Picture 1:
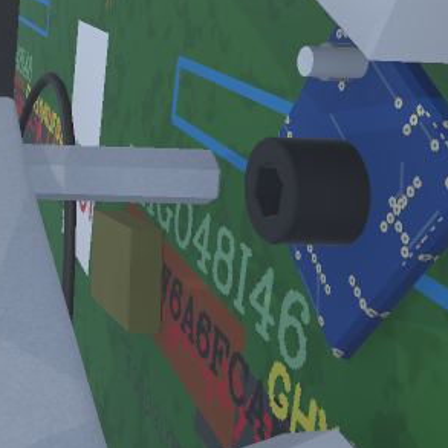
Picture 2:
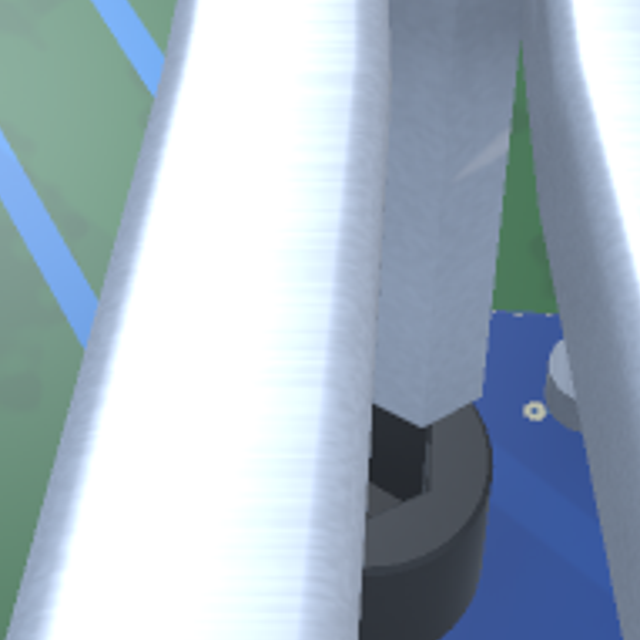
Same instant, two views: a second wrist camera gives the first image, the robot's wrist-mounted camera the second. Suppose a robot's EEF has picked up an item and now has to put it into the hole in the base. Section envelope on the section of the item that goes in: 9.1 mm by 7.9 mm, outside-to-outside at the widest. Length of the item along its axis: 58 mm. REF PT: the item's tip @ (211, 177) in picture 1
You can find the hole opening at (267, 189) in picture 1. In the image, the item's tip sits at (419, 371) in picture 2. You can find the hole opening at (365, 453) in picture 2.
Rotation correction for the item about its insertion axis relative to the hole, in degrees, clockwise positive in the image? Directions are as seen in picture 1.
+4
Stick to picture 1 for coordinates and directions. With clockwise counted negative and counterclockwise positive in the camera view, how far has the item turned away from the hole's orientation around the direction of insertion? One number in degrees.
+4°
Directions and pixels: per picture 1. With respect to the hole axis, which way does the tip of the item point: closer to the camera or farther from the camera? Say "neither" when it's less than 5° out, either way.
neither
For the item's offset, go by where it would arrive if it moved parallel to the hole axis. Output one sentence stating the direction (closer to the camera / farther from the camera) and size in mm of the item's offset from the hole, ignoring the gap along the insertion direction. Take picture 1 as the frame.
The item is 3 mm closer to the camera.
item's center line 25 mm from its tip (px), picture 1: (56, 172)
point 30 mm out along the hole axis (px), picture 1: (86, 184)
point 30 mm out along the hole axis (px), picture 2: (381, 171)
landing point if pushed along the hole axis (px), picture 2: (412, 461)
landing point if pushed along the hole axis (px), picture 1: (275, 179)
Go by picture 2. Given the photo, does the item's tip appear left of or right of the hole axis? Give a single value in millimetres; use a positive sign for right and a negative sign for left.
3
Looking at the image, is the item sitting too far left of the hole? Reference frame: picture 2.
No
